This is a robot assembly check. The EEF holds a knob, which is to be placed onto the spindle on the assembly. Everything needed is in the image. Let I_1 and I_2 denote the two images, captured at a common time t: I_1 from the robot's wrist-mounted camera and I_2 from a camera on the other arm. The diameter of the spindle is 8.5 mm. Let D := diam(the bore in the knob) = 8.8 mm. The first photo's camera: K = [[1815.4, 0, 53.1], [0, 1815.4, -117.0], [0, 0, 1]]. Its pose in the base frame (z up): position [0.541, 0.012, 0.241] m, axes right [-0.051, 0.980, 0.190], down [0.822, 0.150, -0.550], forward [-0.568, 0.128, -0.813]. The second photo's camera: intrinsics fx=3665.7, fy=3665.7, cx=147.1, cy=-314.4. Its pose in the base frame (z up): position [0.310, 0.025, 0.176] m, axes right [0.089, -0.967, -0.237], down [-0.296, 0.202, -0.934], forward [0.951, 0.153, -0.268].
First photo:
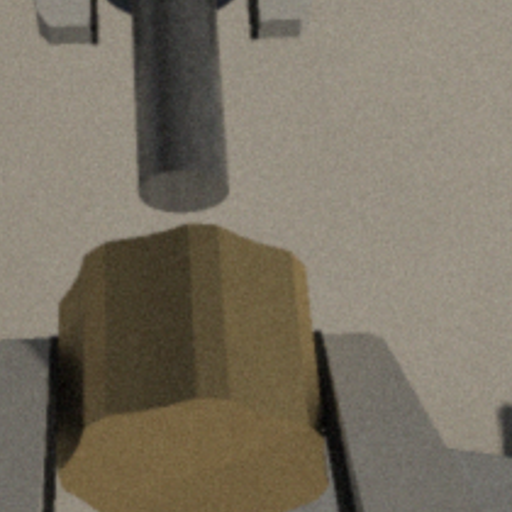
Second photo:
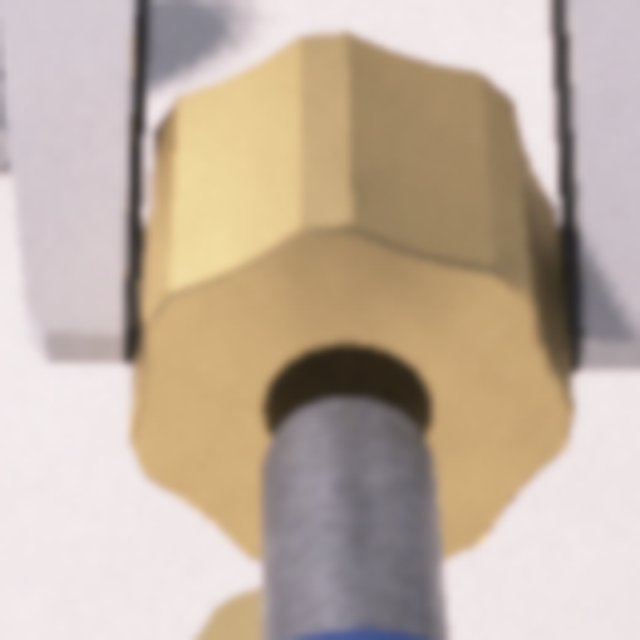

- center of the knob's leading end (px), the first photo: (186, 297)
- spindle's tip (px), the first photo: (184, 191)
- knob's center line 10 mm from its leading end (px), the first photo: (191, 396)
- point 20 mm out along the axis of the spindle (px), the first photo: (195, 400)
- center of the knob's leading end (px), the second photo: (347, 410)
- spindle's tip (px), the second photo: (348, 475)
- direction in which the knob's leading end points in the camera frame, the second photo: [-0.04, 0.49, -0.87]
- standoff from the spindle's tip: 9.5 mm
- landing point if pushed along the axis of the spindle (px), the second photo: (352, 513)
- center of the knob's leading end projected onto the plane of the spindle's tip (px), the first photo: (181, 202)
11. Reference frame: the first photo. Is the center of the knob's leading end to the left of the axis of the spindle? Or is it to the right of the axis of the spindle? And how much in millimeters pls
0.3 mm left
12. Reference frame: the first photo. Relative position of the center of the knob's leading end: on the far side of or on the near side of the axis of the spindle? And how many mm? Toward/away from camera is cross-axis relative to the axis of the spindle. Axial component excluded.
2.1 mm to the far side
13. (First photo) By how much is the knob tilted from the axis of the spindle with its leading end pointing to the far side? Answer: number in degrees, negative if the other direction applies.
9
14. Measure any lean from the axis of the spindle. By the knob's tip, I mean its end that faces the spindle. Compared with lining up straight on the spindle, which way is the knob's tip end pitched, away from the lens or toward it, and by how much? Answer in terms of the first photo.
Away from the lens, 9°
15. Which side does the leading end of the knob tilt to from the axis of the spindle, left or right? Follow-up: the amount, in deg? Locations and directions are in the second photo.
1° left
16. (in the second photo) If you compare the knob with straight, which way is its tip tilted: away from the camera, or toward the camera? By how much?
Away from the camera, 9 degrees
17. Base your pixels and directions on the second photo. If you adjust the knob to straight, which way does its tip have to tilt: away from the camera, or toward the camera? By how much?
Toward the camera, 9 degrees
